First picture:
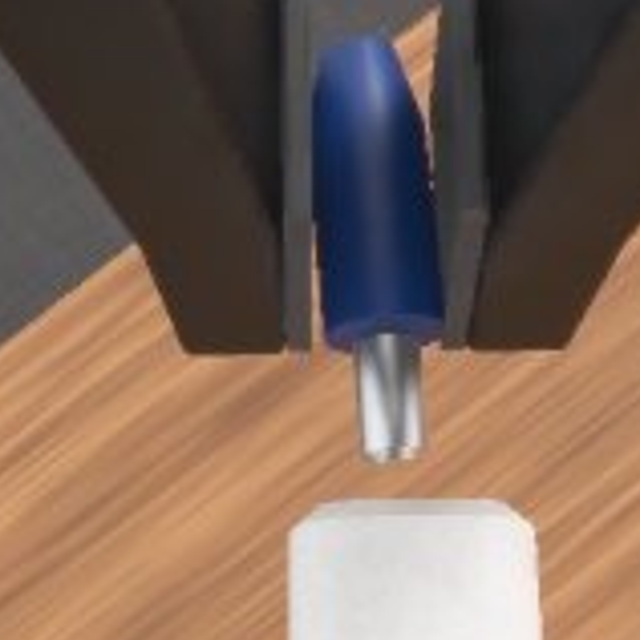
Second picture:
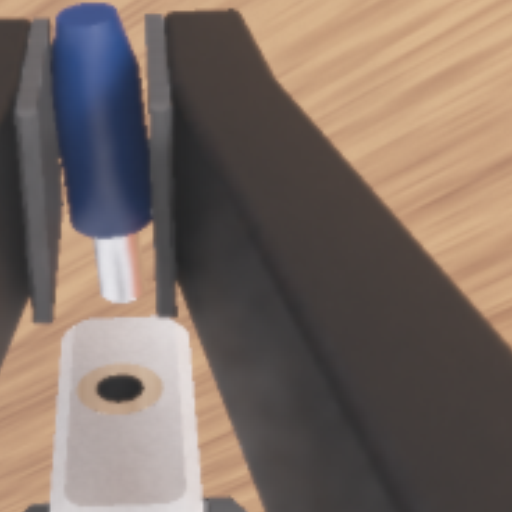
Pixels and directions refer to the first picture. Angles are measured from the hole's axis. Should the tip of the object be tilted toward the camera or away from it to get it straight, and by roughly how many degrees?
Toward the camera, 3°
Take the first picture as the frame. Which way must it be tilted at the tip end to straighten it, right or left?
left
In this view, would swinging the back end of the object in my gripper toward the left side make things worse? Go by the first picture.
Yes
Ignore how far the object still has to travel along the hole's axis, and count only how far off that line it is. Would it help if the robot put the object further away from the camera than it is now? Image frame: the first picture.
No
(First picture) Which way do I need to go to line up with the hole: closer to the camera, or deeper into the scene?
Closer to the camera.
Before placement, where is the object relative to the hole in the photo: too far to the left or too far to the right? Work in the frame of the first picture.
It's too far to the right.
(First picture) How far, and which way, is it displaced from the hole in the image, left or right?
0.7 mm right
